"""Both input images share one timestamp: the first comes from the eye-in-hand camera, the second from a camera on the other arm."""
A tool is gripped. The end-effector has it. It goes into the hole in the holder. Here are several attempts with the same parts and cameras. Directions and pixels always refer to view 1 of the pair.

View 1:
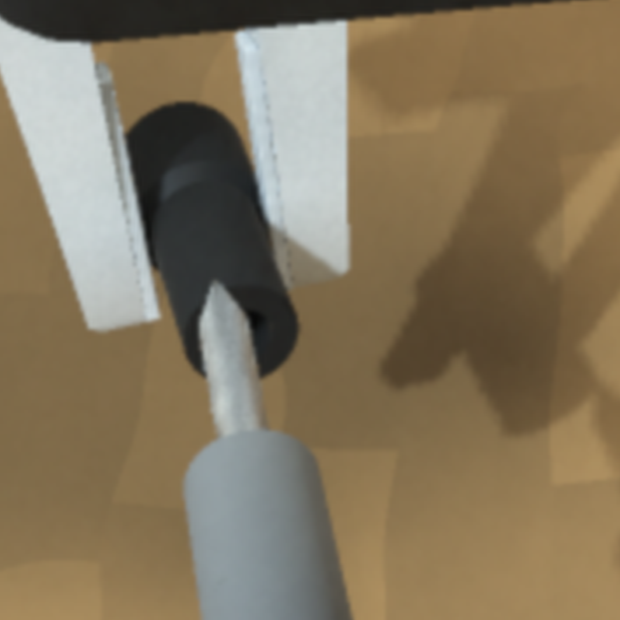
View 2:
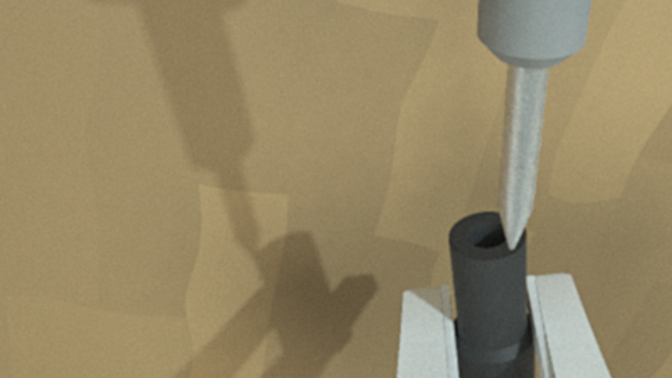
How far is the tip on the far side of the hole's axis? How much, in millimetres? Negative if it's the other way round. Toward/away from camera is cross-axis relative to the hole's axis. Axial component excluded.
-12
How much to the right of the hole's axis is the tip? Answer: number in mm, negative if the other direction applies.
-1
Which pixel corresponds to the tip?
[215, 284]

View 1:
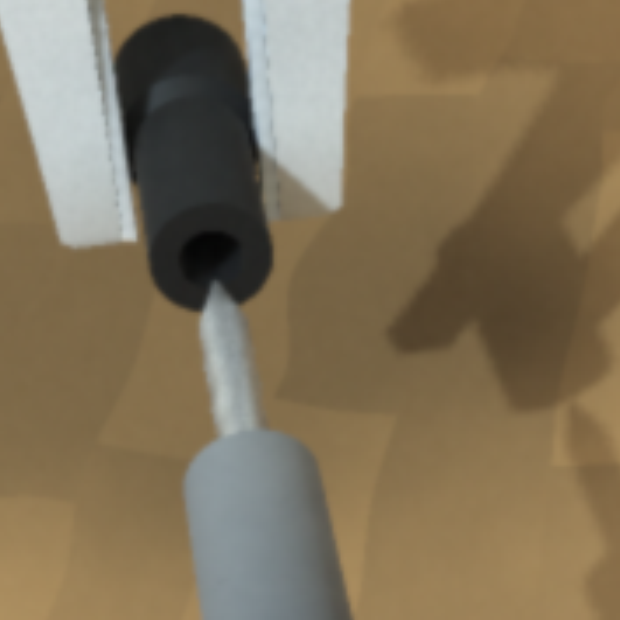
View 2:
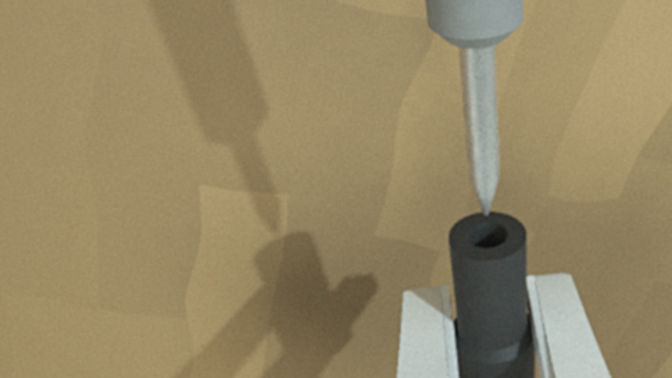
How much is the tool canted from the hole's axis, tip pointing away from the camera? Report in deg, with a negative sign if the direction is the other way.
0
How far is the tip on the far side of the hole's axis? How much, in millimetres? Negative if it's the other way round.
0
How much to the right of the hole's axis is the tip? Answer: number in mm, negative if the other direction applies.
0
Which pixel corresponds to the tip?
[215, 284]

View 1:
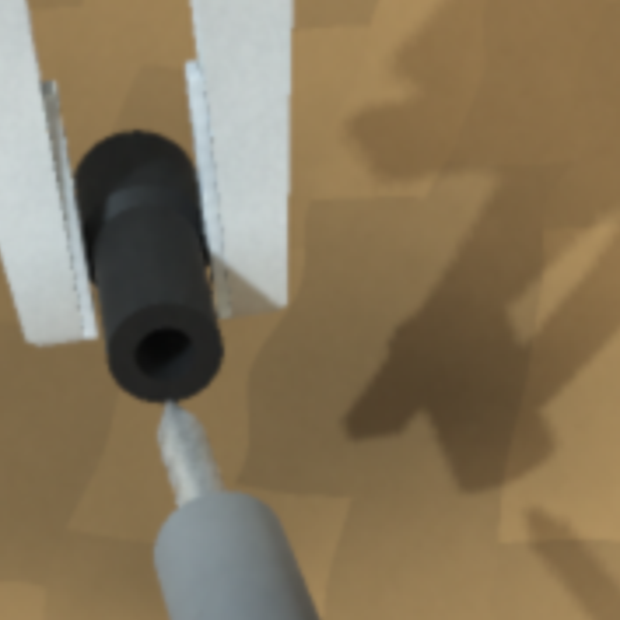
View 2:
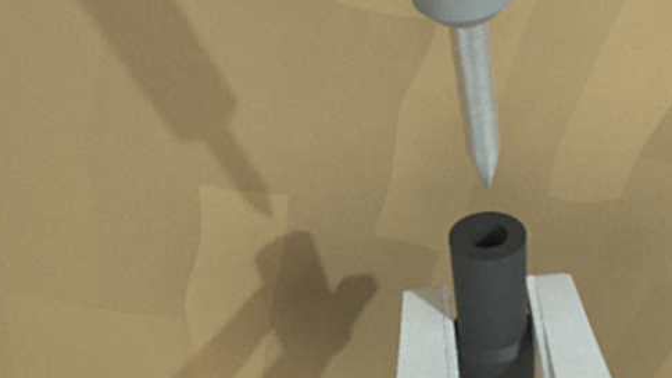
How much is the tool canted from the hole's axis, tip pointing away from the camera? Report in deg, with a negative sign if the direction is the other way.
8
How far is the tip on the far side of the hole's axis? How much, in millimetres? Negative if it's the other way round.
-1
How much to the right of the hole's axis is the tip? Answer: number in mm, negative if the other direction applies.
0
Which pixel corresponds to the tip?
[170, 403]

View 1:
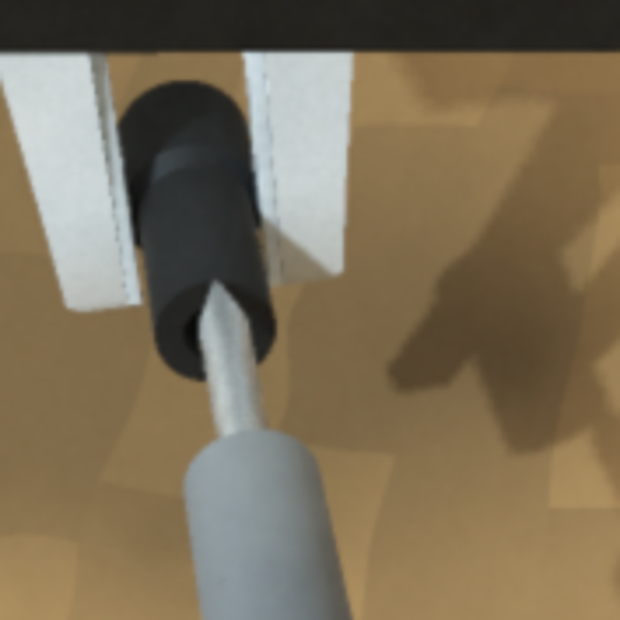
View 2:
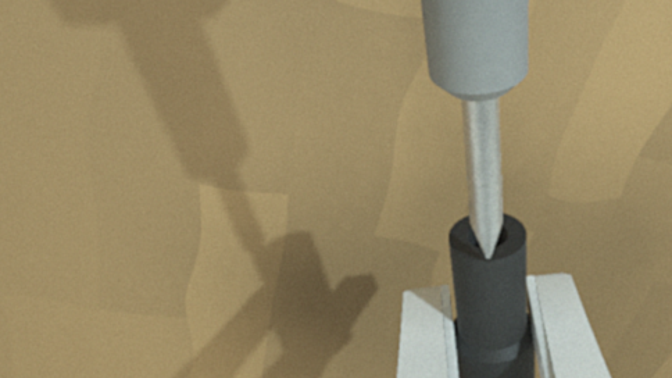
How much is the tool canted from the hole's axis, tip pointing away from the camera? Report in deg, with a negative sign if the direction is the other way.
1
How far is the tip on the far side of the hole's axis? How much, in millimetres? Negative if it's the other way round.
-7
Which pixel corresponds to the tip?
[215, 284]

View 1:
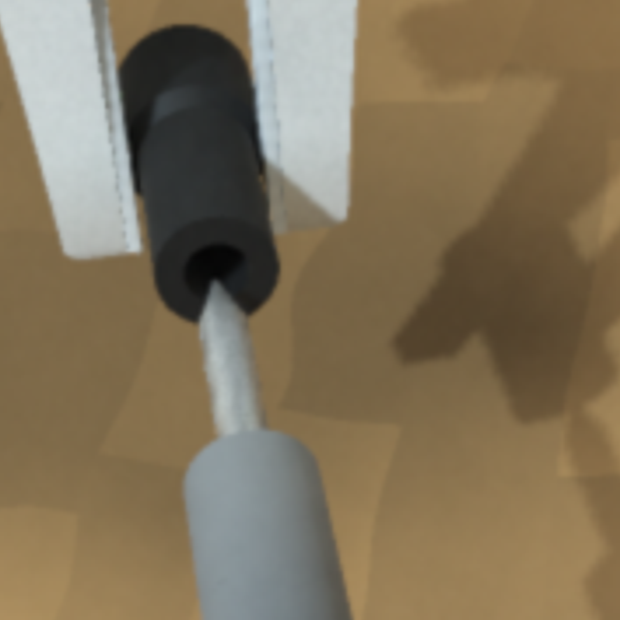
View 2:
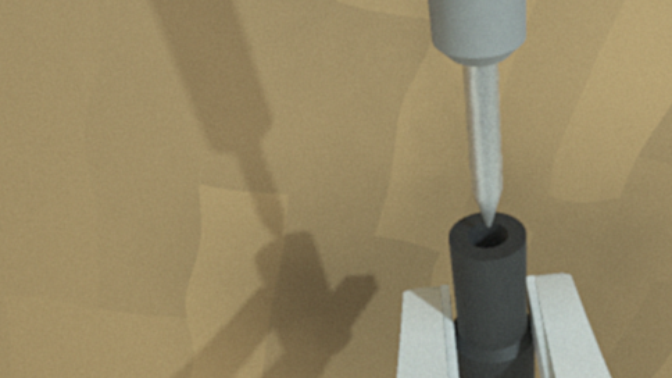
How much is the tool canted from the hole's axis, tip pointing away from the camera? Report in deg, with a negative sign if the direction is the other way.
0
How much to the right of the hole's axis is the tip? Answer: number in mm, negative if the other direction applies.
0
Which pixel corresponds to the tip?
[215, 284]

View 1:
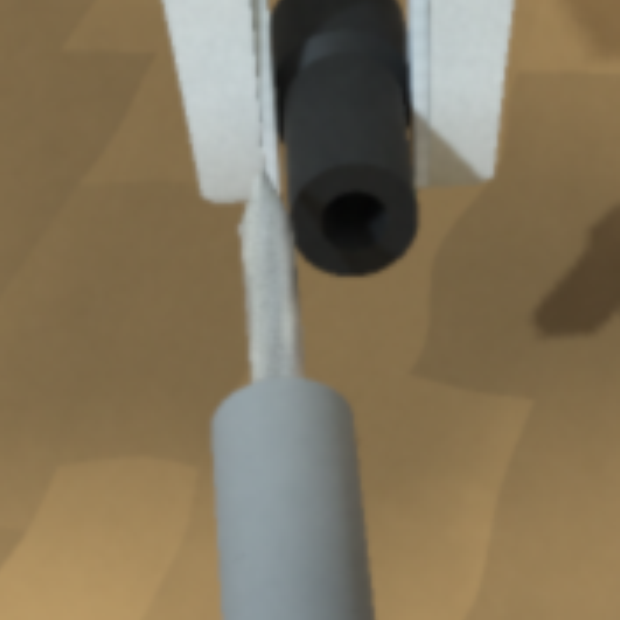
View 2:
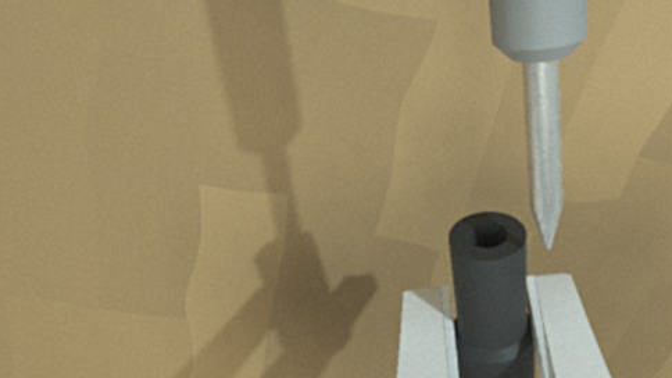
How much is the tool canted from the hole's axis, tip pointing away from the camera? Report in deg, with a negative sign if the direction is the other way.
-11
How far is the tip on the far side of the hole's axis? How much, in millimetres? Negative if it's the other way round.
-8
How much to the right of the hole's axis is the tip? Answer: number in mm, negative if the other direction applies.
-8
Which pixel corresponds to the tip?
[262, 171]
